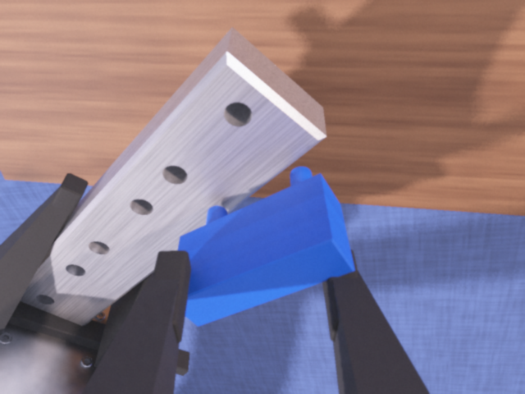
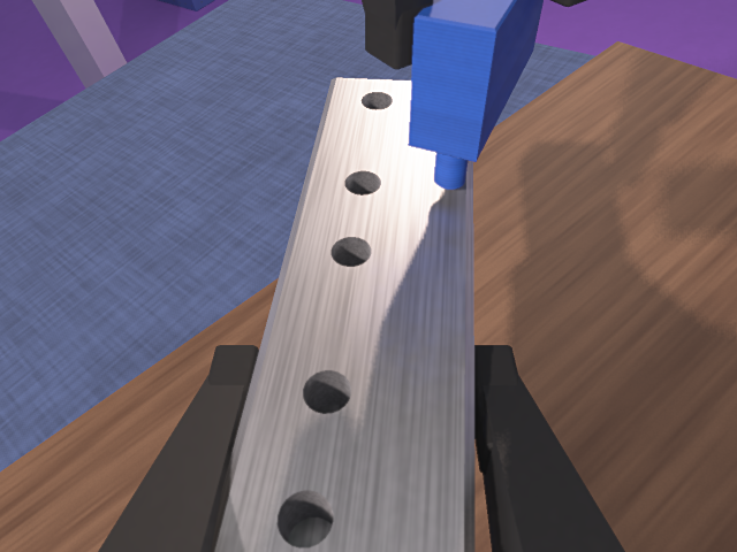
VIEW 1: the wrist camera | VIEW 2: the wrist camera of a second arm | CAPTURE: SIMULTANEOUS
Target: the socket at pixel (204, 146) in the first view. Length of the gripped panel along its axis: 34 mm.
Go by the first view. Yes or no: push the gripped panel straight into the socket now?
No. Swing the gripped panel's tail end 2° left and 3° away from the camera, pivoting on its leading end. Turn it 17° counterclockwise, as seen from its tail end. Move the gripped panel 17 mm left and 13 mm towards the camera. Then slide it straight in.

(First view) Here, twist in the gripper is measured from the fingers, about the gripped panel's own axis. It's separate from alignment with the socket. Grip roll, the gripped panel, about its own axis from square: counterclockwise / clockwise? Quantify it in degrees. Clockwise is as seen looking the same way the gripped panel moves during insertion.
31° counterclockwise
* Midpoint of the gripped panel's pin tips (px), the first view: [257, 193]
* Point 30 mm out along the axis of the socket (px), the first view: [186, 228]
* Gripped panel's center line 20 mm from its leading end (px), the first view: [257, 243]
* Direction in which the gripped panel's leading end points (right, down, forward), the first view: [-0.01, -0.66, 0.75]
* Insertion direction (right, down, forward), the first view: [0.04, -0.69, 0.72]
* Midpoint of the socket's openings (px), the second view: [370, 138]
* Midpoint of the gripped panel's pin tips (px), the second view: [470, 143]
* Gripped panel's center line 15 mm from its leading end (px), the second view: [479, 76]
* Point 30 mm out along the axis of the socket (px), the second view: [368, 1]
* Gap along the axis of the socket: 2 mm
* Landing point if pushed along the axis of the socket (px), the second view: [469, 149]
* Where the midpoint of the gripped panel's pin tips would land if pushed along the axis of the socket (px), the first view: [257, 189]
